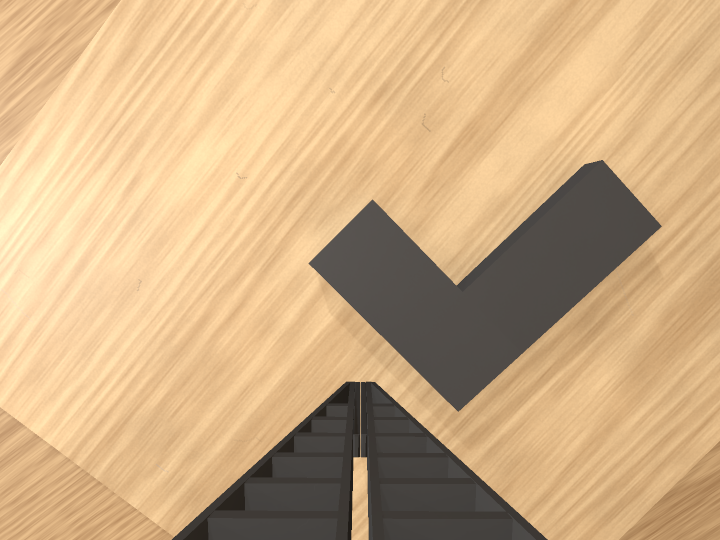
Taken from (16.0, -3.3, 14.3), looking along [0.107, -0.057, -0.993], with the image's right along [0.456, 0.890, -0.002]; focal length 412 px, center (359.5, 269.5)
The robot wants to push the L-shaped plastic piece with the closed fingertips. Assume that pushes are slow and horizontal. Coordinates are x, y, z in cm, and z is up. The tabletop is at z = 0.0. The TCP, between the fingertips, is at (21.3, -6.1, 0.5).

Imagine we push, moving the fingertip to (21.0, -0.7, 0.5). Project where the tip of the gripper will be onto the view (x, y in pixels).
(495, 317)

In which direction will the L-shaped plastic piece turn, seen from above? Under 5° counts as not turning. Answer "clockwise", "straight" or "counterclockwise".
counterclockwise

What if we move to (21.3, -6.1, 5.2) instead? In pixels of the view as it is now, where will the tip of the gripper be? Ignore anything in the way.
(360, 470)

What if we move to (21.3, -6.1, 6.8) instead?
(360, 521)
